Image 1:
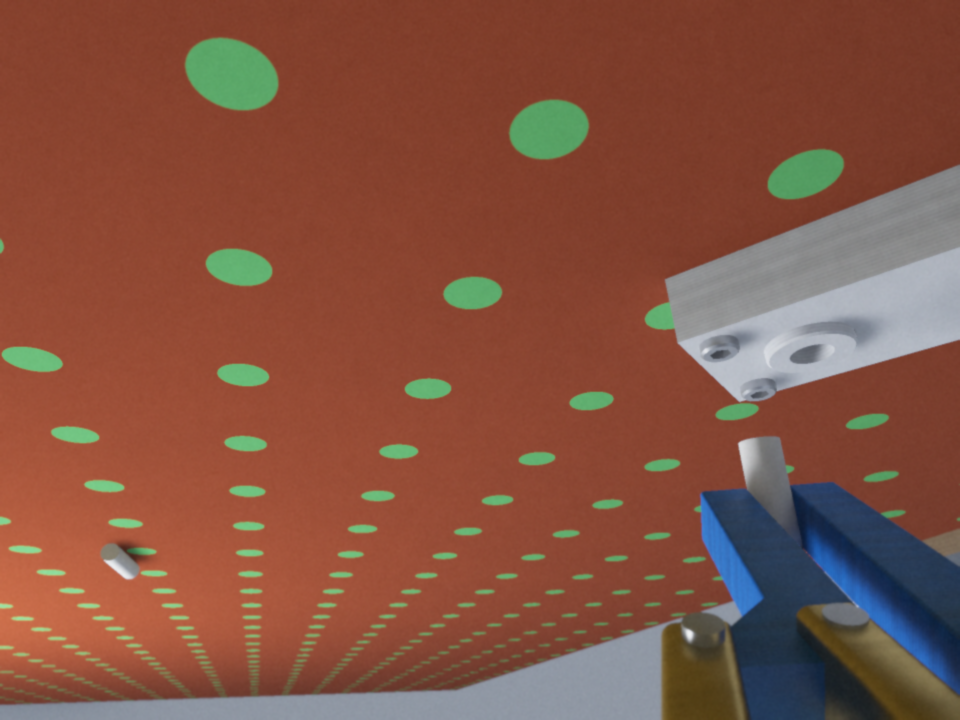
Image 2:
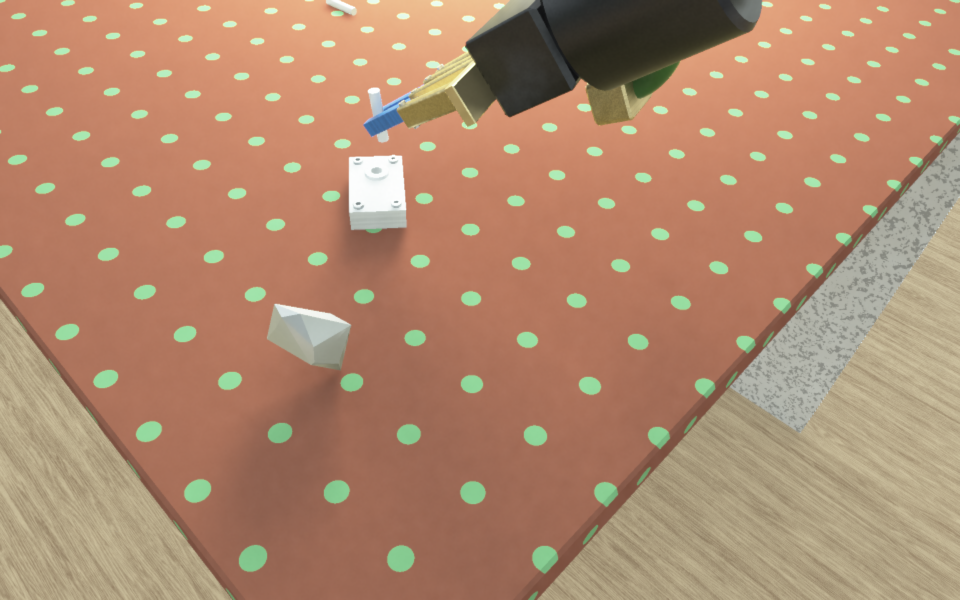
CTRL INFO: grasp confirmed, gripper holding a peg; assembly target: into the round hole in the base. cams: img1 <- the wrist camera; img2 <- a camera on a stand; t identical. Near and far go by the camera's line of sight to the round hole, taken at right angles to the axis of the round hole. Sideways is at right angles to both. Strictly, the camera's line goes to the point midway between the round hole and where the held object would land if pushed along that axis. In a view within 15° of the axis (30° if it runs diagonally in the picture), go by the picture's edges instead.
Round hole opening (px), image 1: x=811, y=354
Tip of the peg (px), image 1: x=759, y=441
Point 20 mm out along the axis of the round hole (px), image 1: x=842, y=458
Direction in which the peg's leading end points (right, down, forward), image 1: [-0.06, -0.94, 0.35]
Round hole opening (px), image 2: x=376, y=170
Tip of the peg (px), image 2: x=383, y=139
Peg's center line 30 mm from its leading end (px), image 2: x=374, y=95
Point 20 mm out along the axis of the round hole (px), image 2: x=374, y=143
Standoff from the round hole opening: 15 mm
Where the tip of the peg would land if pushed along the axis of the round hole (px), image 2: x=384, y=159
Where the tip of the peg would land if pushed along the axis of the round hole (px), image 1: x=740, y=363

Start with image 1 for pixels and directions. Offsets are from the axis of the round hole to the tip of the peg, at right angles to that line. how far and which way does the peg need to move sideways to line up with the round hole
12 mm right

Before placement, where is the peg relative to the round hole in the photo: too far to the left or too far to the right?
It's too far to the left.

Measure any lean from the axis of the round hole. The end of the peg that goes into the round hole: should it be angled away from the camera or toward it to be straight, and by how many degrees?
Away from the camera, 7°

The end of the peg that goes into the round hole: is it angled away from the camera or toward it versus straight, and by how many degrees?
Toward the camera, 7°

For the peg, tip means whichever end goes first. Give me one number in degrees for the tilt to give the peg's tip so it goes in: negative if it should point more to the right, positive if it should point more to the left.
+2°

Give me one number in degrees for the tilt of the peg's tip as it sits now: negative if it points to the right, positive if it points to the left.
-2°
